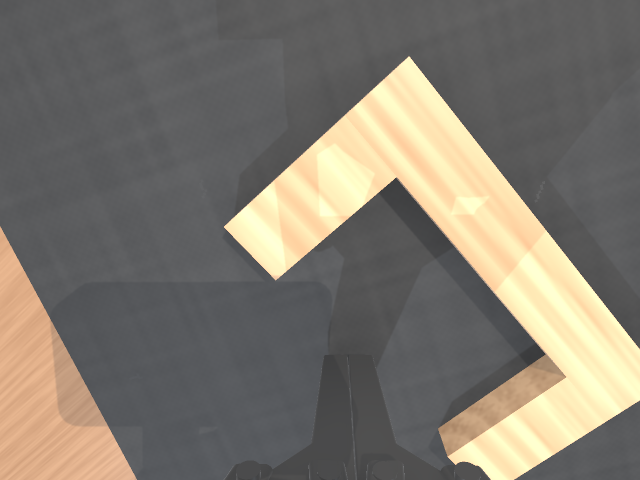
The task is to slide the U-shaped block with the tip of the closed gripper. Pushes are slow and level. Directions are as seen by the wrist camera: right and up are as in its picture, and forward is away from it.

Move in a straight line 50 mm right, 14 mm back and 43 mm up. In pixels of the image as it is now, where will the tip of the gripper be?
(543, 226)

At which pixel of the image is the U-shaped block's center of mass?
(470, 281)

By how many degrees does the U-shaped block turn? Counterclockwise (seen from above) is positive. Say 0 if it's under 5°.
0
